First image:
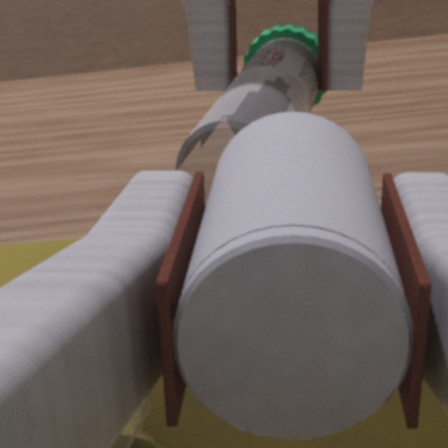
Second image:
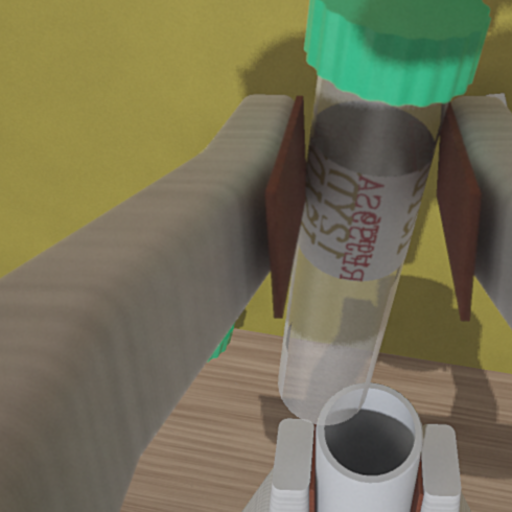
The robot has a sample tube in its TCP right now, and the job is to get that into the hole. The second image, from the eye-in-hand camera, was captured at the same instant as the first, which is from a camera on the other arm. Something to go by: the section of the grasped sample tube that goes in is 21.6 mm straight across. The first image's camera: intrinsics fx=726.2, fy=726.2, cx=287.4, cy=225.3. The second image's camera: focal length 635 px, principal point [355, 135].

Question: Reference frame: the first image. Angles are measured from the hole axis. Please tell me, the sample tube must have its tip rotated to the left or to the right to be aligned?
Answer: To the right.

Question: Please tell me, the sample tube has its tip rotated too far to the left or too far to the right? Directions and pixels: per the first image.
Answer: Too far to the left.

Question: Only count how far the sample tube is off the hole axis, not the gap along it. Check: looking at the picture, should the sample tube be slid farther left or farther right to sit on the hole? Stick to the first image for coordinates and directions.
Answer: Farther right

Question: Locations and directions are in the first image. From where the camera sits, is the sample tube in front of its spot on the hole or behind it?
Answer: behind

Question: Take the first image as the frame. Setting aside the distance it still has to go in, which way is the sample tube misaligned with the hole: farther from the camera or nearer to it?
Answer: Farther

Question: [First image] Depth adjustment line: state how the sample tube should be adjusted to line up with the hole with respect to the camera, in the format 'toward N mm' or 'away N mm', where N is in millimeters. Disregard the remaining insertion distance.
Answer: toward 4.6 mm
